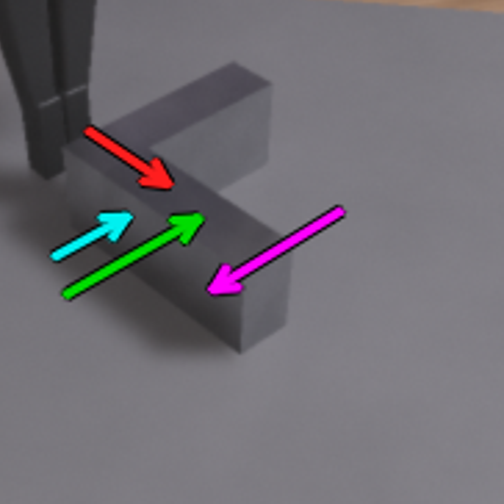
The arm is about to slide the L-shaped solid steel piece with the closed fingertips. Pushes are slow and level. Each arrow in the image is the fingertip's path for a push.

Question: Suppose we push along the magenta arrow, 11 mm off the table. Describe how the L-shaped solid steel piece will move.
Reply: It slides, and turns clockwise by about 25° (seen from above).
